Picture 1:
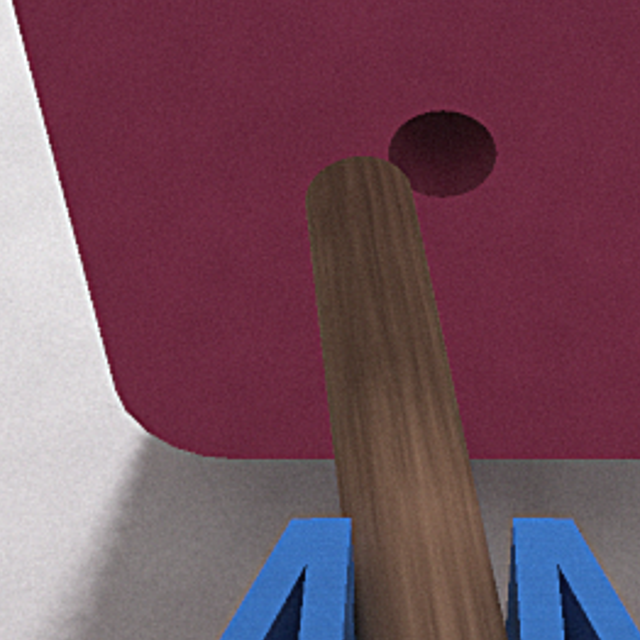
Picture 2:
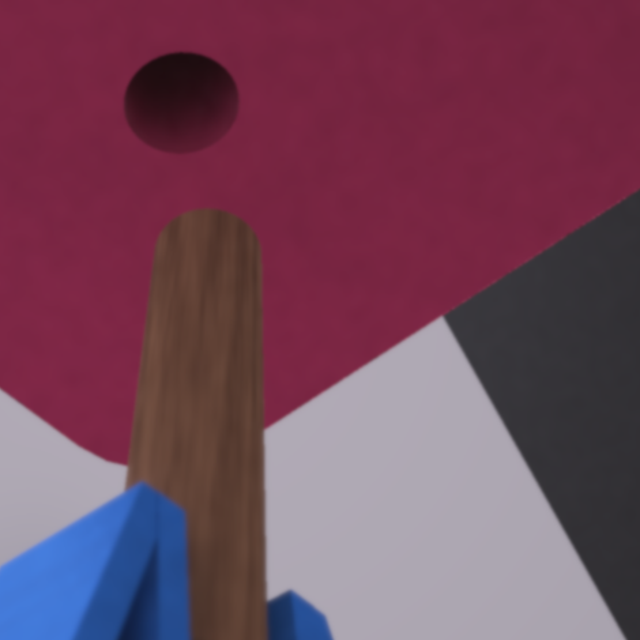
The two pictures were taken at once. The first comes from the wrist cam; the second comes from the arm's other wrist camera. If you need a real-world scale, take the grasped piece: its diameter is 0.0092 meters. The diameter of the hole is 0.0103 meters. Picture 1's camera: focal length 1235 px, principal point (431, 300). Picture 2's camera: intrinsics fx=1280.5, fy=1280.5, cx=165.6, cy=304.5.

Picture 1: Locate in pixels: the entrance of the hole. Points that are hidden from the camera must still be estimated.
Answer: (442, 155)

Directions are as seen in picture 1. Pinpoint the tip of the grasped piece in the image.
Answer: (357, 192)

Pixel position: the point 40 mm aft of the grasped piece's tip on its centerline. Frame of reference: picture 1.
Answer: (422, 588)

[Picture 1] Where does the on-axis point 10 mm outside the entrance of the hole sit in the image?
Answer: (443, 223)

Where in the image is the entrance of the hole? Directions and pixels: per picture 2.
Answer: (181, 104)

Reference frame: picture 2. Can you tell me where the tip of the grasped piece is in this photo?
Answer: (208, 250)

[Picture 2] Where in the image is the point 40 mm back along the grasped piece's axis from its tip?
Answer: (189, 583)

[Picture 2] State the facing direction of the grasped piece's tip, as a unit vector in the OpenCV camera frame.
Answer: [0.06, -0.54, 0.84]

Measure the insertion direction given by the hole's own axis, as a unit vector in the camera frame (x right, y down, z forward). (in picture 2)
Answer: [-0.04, -0.63, 0.78]

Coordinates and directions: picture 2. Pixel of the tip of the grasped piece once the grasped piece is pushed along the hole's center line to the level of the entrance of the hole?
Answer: (200, 182)

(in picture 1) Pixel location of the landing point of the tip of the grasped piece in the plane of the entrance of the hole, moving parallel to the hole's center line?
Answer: (362, 119)

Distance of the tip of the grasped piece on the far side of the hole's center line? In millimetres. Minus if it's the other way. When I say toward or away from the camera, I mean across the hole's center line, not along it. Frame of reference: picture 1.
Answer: -3.8

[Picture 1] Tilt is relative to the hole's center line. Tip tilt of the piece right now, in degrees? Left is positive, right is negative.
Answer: +8.3°

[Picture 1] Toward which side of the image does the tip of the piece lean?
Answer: Left

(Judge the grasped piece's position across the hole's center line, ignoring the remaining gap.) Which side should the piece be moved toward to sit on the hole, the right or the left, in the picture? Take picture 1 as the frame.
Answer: right

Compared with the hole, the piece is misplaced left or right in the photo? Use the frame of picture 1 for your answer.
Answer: Left

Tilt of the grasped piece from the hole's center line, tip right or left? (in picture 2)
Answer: right

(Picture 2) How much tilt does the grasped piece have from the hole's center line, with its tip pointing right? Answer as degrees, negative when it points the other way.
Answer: 4.8
